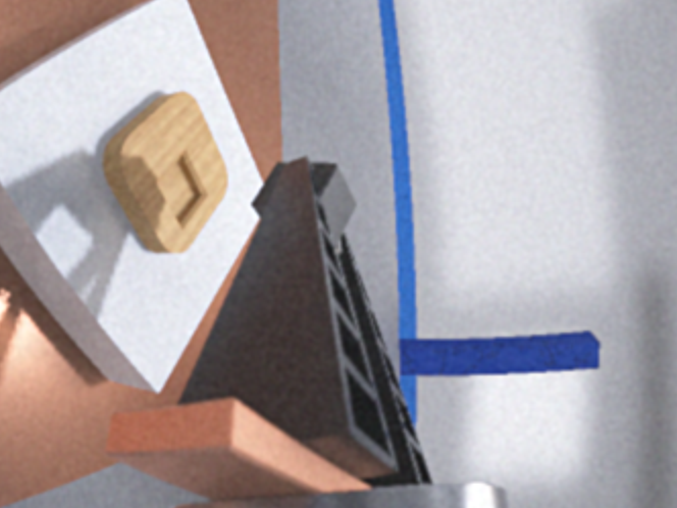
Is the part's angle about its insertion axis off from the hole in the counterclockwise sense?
Yes.
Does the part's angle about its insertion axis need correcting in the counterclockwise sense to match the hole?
No.
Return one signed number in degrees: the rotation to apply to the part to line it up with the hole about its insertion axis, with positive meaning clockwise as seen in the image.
10.7
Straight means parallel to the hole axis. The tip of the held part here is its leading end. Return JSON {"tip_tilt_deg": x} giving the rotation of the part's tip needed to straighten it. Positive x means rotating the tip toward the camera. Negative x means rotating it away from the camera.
{"tip_tilt_deg": 11.3}
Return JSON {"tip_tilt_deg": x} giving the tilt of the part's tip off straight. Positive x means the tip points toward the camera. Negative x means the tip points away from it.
{"tip_tilt_deg": -11.3}
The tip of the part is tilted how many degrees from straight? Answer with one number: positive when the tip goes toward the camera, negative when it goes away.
-11.3°
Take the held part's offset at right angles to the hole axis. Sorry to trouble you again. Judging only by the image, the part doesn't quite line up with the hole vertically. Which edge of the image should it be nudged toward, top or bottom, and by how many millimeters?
Top, 7.0 mm
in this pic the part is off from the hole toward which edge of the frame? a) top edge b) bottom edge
b
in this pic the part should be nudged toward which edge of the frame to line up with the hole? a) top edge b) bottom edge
a
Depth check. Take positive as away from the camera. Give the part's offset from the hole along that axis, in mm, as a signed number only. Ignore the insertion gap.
-4.7
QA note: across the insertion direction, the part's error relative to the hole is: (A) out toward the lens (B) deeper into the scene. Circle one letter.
A
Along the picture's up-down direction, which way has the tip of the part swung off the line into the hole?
Upward
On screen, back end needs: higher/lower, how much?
Higher, 7.1°
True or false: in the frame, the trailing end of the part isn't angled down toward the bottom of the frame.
False
